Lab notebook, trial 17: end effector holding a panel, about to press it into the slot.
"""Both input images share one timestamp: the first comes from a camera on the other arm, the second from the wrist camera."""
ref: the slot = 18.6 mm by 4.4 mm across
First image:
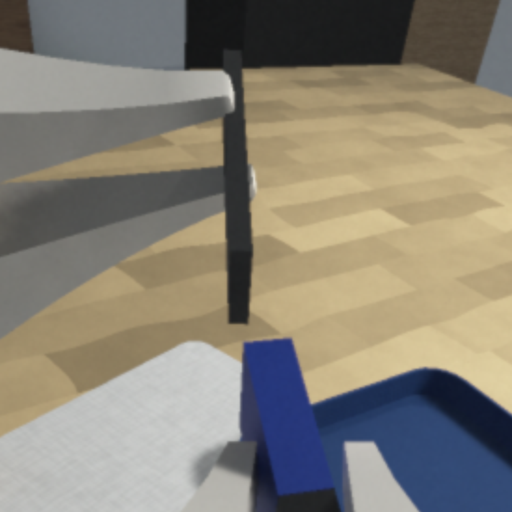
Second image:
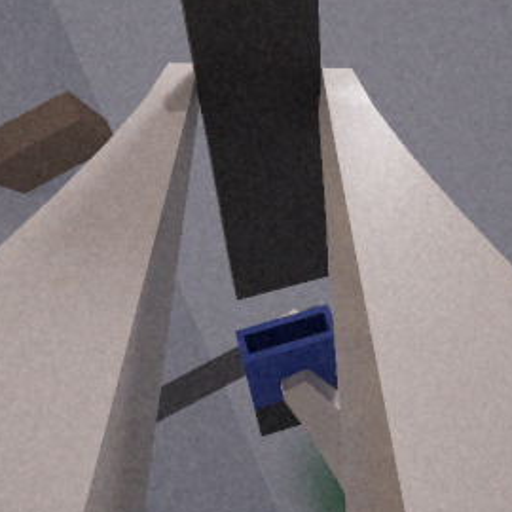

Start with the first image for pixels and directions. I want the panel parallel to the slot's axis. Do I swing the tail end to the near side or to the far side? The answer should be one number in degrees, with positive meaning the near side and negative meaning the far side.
0

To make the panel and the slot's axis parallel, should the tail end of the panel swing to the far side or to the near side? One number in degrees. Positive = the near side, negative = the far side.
0

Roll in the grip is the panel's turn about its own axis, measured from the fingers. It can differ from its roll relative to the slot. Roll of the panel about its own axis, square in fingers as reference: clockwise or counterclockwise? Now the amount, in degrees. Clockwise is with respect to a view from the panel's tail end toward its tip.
16 degrees counterclockwise

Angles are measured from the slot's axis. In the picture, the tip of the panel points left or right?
left

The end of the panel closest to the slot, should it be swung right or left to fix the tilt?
It should be swung right.

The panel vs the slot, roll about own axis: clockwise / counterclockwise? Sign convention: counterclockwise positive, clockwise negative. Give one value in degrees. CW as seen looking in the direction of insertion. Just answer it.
0

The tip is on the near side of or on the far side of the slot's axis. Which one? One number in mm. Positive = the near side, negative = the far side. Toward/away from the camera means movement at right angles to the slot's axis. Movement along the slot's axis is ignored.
0.0
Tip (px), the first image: (239, 290)
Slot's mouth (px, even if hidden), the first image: (263, 385)
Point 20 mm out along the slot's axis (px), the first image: (242, 300)
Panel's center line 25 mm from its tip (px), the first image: (236, 202)
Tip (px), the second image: (280, 280)
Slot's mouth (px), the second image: (286, 332)
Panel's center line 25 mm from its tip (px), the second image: (270, 188)
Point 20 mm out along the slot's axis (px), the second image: (281, 287)
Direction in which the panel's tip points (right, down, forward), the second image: [0.10, 0.79, 0.60]
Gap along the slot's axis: 22.6 mm
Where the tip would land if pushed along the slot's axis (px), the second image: (286, 333)
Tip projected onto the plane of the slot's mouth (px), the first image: (262, 385)

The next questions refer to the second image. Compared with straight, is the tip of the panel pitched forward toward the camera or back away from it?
The tip is pitched forward toward the camera.

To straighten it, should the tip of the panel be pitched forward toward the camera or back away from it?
The tip should be pitched back away from the camera.
